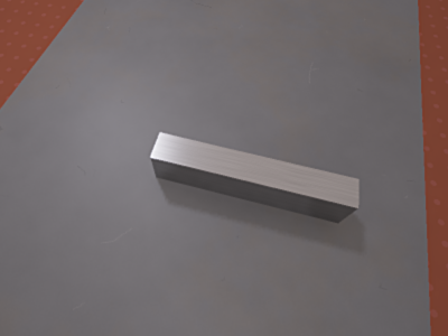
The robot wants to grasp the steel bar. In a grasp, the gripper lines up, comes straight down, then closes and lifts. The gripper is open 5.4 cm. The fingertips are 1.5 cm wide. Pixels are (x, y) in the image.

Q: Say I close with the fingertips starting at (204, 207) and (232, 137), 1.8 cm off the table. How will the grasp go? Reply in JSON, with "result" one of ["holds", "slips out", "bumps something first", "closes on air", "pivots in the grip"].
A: {"result": "holds"}
